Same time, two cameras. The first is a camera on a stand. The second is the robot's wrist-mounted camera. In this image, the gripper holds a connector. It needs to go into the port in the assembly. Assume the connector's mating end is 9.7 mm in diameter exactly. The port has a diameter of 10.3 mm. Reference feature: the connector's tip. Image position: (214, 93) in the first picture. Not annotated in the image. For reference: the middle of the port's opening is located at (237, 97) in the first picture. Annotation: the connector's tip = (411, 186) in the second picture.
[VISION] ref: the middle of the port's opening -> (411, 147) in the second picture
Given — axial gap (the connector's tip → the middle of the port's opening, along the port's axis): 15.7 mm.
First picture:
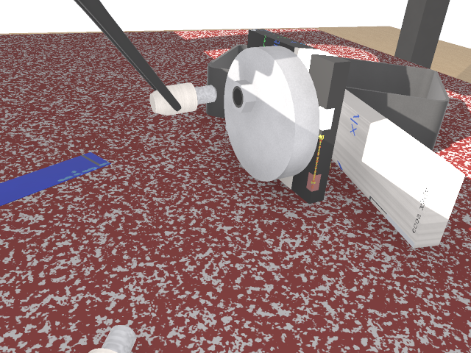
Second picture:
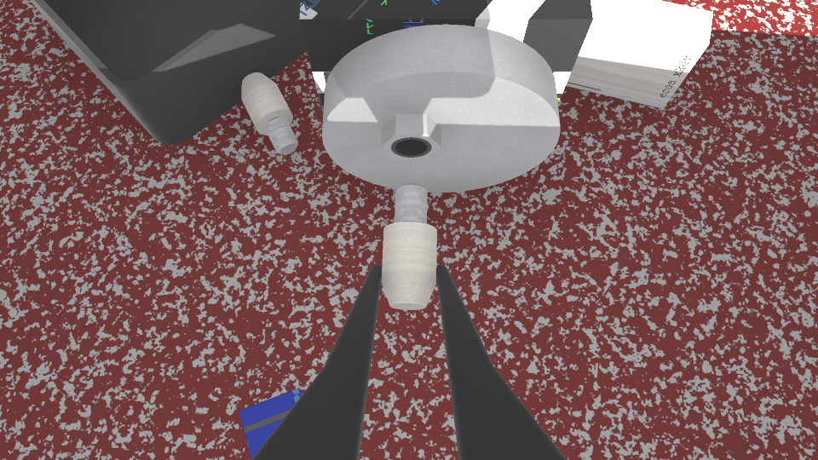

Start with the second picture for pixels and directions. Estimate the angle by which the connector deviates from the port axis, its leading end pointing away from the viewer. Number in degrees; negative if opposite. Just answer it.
-3.4
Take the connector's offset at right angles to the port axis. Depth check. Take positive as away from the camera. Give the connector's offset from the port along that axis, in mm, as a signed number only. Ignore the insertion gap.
-4.1
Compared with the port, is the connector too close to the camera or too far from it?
Too close
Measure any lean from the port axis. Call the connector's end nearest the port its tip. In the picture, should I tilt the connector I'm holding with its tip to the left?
Yes
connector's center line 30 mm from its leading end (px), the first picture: (164, 101)
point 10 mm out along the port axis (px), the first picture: (222, 98)
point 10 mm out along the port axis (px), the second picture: (411, 175)
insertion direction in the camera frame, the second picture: [0.00, -0.93, 0.37]
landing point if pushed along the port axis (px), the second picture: (411, 141)
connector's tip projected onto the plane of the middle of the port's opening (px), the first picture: (238, 90)
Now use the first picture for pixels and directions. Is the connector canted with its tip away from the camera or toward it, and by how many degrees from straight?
Tip toward the camera, 2.8°
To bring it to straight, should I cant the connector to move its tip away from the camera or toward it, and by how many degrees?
Tip away from the camera, 2.8°
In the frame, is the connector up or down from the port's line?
It's up from the line in the frame.
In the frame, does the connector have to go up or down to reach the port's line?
It has to go down in the frame.
